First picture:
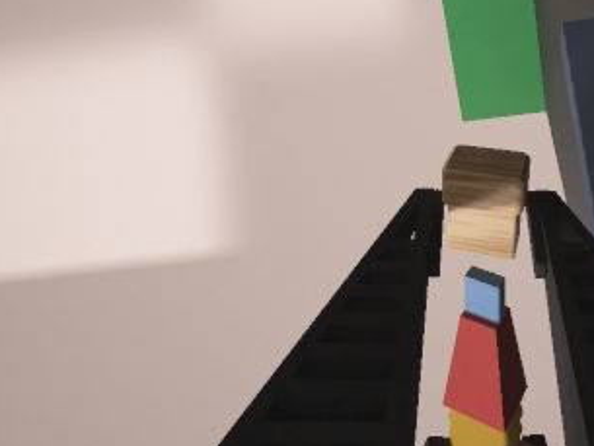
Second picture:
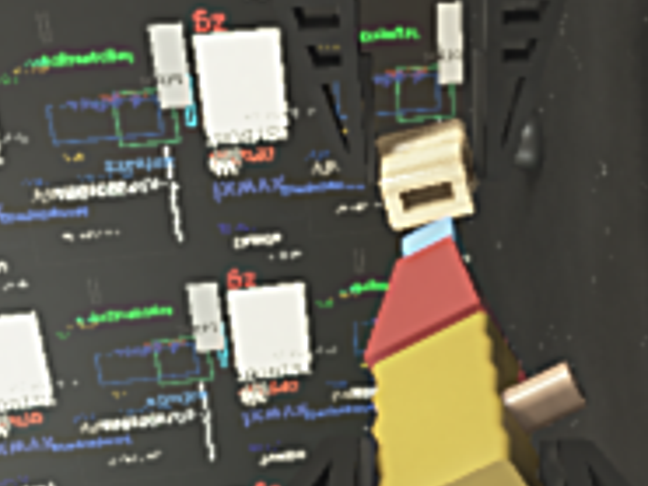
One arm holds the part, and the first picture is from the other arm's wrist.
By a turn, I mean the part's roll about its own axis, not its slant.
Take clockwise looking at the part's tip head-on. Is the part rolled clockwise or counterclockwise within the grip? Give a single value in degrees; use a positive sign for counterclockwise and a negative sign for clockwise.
-30.0
